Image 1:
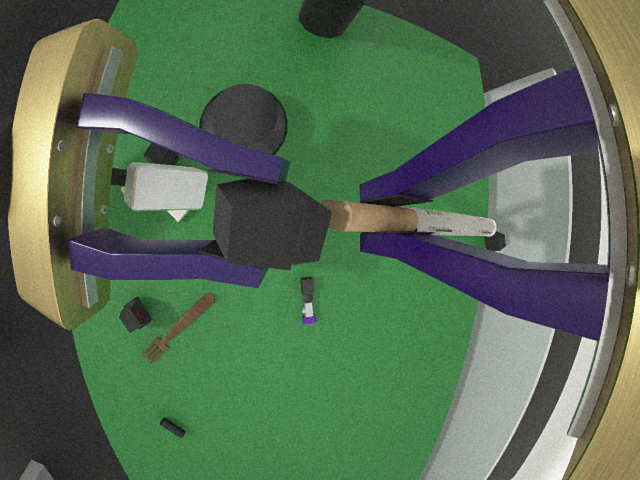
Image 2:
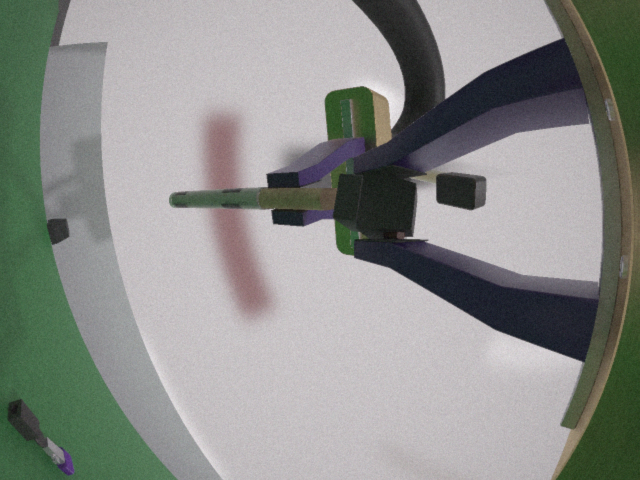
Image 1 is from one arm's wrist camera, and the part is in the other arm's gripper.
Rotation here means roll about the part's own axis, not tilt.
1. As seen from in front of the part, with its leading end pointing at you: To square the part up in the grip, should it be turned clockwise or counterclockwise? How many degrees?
10° clockwise
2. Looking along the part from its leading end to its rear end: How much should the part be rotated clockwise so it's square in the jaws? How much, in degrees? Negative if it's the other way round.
10
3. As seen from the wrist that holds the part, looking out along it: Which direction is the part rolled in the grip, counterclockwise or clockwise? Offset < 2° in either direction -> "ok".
Clockwise
